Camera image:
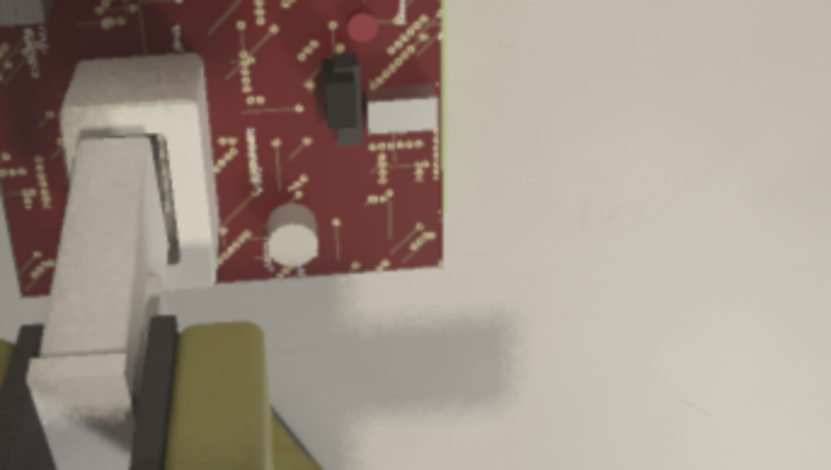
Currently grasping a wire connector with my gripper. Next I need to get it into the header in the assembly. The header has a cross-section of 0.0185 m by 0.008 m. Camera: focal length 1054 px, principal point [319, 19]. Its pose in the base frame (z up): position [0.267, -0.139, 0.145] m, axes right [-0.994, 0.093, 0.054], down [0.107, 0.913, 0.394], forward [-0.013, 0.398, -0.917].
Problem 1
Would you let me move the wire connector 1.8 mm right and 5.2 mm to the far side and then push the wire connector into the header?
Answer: Not yet. Swing the wire connector's rear end 3° left and 14° to the near side, pivoting on its tip. Then make that move, and push it straight in.

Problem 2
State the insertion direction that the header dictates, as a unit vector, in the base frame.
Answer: [0.00, 0.00, -1.00]

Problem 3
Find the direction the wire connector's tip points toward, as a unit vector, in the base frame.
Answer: [-0.03, -0.25, -0.97]

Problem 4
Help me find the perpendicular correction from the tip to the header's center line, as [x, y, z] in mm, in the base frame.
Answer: [0.0, 5.5, 0.0]

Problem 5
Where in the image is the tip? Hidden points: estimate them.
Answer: [125, 195]

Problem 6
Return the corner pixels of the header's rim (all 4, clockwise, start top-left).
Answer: [96, 137], [165, 132], [181, 264], [116, 269]

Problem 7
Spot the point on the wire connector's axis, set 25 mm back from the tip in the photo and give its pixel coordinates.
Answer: [99, 397]

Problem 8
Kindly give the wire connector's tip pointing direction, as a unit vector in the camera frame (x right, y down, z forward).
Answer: [-0.05, -0.61, 0.79]

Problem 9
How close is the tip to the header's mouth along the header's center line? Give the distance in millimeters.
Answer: 6.9 mm

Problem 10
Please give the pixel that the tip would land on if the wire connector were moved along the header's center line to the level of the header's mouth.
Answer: [132, 162]
